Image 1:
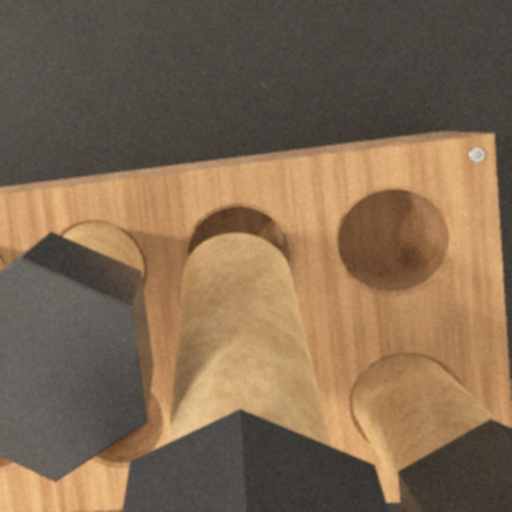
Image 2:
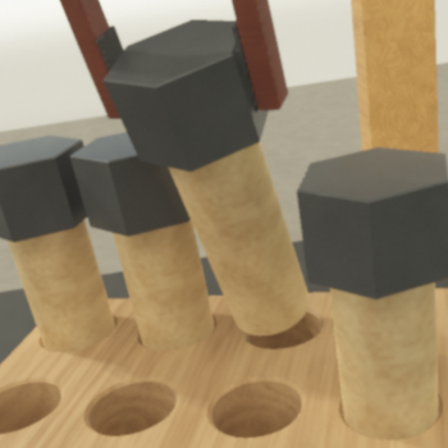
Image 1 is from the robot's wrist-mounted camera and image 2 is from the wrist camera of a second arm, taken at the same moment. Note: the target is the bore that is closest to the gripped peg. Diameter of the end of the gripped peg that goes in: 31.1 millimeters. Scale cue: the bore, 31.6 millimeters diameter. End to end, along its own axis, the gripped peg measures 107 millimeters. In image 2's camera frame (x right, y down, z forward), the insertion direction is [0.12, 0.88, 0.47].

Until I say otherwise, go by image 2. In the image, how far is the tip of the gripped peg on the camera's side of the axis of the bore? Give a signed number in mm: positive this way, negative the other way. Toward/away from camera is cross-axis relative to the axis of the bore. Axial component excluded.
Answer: 3.4
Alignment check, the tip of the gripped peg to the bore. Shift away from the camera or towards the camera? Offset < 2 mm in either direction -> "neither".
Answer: away
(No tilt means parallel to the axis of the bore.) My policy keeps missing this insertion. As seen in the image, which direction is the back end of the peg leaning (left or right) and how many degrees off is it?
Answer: Left, 8 degrees
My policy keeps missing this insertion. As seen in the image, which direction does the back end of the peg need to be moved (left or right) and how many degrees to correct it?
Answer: Right, 8 degrees
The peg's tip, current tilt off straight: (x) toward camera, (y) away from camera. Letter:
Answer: y
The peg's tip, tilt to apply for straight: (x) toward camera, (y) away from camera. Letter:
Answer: x
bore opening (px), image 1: [238, 256]
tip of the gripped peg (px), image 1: [235, 280]
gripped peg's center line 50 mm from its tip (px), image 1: [243, 396]
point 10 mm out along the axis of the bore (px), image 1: [241, 264]
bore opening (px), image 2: [282, 326]
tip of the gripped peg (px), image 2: [271, 306]
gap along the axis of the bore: 11.7 mm
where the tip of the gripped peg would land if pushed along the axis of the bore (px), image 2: [275, 331]
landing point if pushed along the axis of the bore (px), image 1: [232, 270]
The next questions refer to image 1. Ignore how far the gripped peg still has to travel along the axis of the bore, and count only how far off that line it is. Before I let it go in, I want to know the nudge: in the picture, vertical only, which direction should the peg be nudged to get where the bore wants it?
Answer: Up
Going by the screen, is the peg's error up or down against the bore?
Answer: The error is down on the screen.
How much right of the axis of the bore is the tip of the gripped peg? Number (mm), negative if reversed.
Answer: -1.7
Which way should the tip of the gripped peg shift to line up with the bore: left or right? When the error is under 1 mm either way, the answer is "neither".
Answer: right
